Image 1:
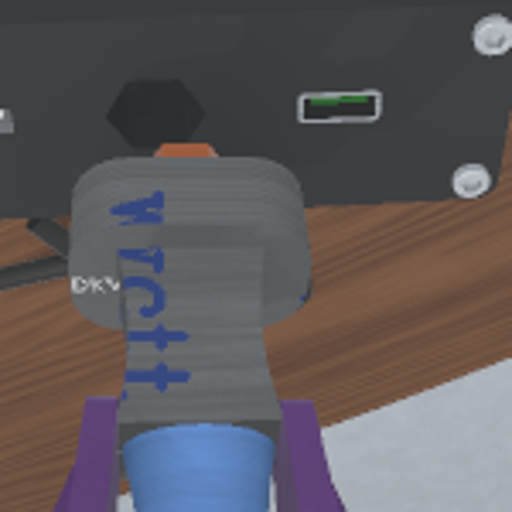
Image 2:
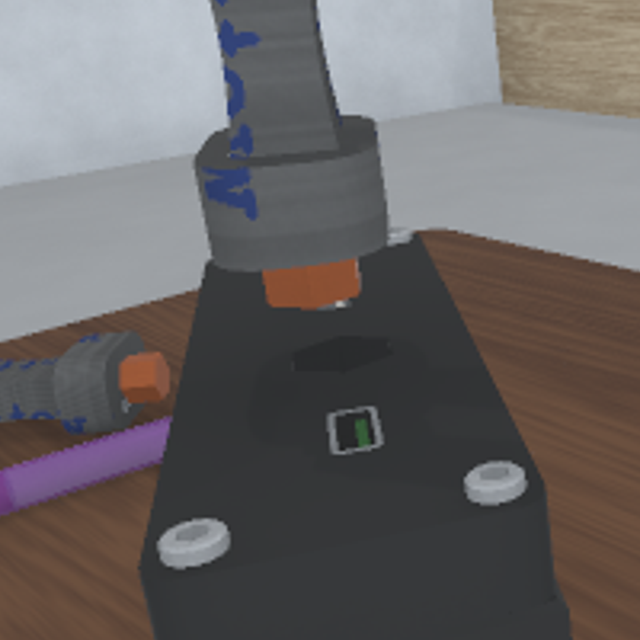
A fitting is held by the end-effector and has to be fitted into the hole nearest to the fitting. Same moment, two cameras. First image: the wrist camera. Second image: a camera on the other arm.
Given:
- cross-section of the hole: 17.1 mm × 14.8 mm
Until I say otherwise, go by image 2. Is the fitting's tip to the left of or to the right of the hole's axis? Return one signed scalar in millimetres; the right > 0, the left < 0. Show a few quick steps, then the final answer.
Tip at [315, 293], hole at [342, 353]
Gap along the axis ≈ 11.6 mm
Pushed straight in, it lands at [327, 365]
Its miss has a component of 16.1 px to the left
Scale that way ≈ 6.85 px/mm
Offset = 16.1 / 6.85 = 2.4 mm
So: -2.4
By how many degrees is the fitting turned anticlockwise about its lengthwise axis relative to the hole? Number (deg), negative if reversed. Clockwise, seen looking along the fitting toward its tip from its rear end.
-4
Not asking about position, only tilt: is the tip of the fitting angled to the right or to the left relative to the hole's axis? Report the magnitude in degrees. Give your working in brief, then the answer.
Tip at [315, 293]
30 mm back along its center line: [282, 90]
If it were straight, that would be at [282, 89]
The difference has a component of 0.8 px to the left
At about 7.59 px/mm, that's 0.8 / 7.59 = 0.1 mm
Its rear end leans asin(0.1 / 30) = 0° that way
So: 0°
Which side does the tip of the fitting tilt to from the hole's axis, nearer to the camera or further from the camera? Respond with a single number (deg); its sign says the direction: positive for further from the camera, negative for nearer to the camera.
2
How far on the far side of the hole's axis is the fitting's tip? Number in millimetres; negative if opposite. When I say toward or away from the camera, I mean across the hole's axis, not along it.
-4.6
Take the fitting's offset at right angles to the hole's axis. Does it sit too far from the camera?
No.
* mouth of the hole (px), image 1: [156, 115]
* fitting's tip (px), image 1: [184, 171]
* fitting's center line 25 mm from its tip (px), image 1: [190, 290]
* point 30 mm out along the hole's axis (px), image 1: [153, 246]
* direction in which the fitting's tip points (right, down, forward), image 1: [-0.05, -0.63, 0.77]
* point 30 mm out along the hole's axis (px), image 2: [312, 163]
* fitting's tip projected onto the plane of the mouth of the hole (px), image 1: [184, 124]
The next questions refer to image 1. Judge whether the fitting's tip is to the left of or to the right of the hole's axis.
right
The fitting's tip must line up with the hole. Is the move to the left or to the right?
left
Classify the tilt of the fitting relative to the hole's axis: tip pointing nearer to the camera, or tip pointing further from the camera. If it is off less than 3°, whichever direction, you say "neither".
neither
